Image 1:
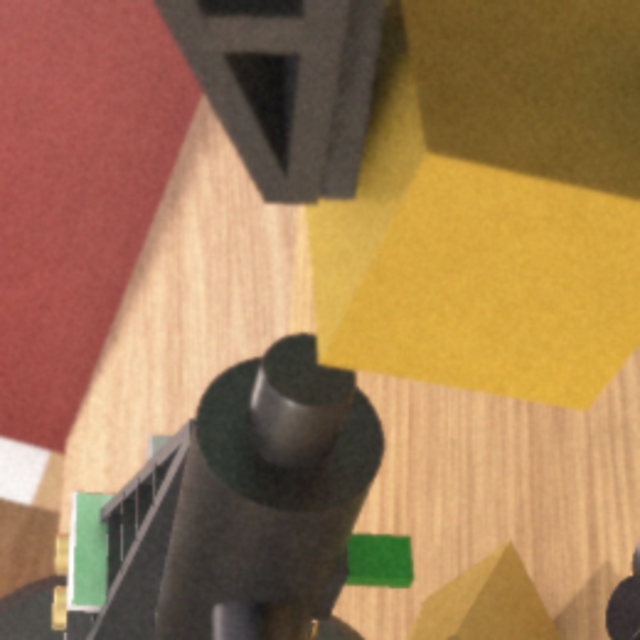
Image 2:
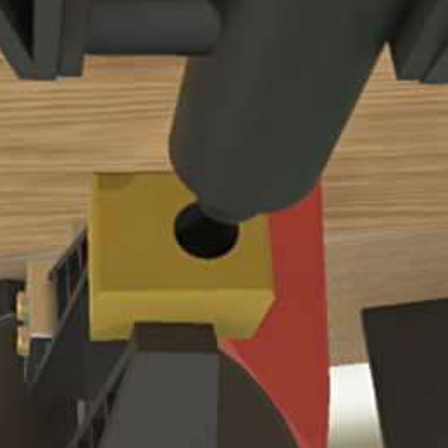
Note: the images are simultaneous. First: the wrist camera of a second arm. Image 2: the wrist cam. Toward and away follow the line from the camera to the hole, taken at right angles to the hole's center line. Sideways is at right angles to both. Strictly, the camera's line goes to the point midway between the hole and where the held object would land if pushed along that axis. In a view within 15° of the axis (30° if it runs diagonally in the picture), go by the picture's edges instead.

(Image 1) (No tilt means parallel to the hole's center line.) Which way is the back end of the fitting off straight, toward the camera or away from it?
Away from the camera, by 6.0°.
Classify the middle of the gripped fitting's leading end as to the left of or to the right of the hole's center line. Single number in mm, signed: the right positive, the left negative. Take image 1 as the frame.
-2.8
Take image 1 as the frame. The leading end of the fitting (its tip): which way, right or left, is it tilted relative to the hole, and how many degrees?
Left, 6.0°
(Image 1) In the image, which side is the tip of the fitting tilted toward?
Left
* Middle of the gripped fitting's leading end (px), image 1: (309, 369)
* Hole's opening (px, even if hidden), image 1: (426, 233)
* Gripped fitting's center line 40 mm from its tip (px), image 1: (231, 621)
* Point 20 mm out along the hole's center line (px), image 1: (323, 424)
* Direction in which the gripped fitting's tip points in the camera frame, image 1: [0.15, -0.48, -0.86]
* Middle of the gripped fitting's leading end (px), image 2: (228, 196)
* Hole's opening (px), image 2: (206, 229)
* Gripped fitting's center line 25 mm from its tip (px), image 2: (293, 14)
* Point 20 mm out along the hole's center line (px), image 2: (235, 143)
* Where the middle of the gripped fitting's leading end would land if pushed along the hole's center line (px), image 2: (208, 252)
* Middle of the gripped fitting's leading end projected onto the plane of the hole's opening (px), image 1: (383, 223)
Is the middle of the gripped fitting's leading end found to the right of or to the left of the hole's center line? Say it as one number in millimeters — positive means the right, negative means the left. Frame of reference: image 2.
1.2
